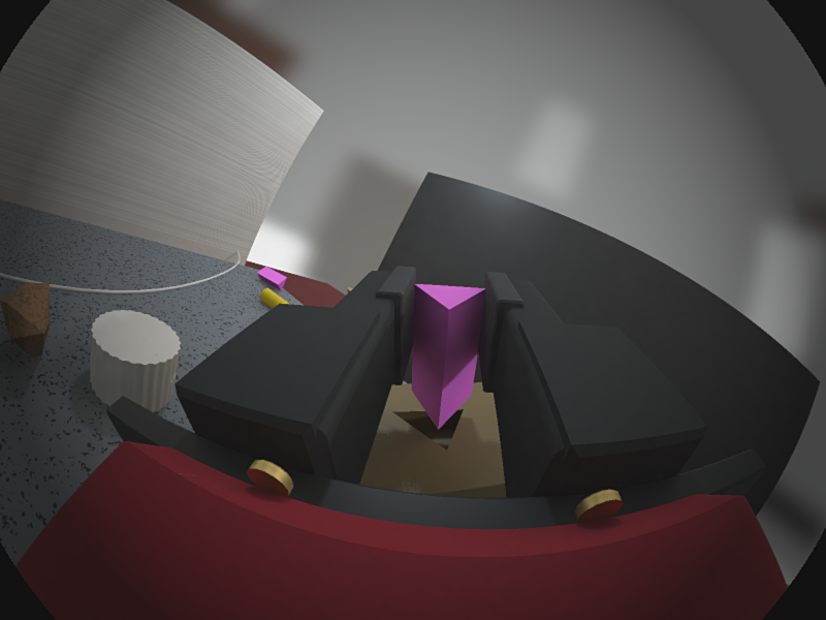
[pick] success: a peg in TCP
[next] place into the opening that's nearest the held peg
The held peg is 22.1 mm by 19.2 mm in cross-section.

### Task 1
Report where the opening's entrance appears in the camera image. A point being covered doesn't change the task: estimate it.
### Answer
[434, 422]
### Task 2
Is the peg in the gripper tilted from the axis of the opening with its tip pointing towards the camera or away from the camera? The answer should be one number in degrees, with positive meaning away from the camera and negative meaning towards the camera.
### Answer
+11
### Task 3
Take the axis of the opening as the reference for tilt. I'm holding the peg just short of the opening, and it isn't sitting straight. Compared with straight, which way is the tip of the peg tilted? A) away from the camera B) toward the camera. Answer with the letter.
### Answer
A
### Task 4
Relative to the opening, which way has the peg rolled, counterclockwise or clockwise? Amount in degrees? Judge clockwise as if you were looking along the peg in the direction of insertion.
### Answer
17° clockwise
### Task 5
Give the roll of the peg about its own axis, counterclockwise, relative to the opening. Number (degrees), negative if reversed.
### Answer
-17
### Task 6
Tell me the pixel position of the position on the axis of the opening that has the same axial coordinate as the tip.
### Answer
[436, 409]
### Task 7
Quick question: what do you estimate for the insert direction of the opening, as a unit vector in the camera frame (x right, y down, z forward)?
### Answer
[-0.08, 0.98, 0.19]
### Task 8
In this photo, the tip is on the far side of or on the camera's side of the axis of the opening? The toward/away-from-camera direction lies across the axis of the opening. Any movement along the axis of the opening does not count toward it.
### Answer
far side
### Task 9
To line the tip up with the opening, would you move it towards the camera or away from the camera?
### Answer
towards
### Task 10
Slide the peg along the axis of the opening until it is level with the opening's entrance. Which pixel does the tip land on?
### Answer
[438, 416]
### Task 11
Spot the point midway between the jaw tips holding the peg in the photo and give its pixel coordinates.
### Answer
[448, 308]
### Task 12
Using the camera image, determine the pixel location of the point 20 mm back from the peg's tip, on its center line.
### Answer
[445, 355]
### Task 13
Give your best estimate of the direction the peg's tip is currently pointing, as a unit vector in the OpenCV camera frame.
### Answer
[-0.02, 0.93, 0.37]
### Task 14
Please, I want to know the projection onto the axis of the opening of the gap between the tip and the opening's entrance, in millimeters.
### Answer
5.4
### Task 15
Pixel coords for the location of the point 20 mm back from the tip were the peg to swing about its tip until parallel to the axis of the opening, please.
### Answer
[447, 350]
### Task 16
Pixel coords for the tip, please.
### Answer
[440, 403]
